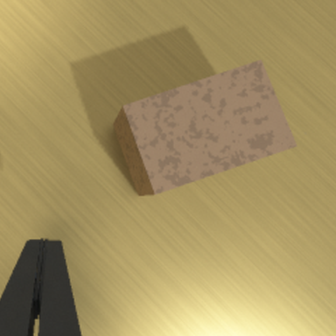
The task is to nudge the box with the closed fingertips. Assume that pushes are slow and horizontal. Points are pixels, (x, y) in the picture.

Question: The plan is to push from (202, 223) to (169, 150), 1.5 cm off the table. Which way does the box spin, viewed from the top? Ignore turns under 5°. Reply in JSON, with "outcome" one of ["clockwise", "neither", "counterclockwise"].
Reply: {"outcome": "clockwise"}
